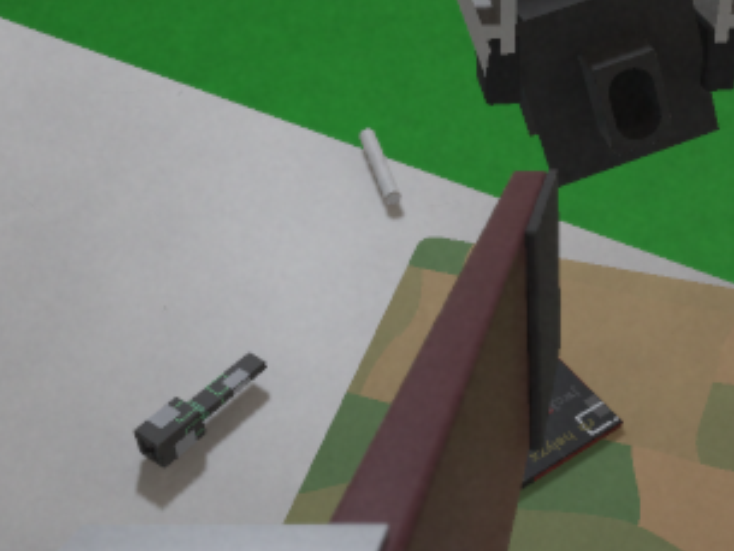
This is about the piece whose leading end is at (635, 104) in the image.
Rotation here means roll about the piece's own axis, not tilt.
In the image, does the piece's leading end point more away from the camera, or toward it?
Toward
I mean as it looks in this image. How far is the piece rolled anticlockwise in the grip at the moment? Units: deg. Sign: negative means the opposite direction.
16
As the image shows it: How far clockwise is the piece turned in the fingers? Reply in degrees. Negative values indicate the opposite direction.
-16
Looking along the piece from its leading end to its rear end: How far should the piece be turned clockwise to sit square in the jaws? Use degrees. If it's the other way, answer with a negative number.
16
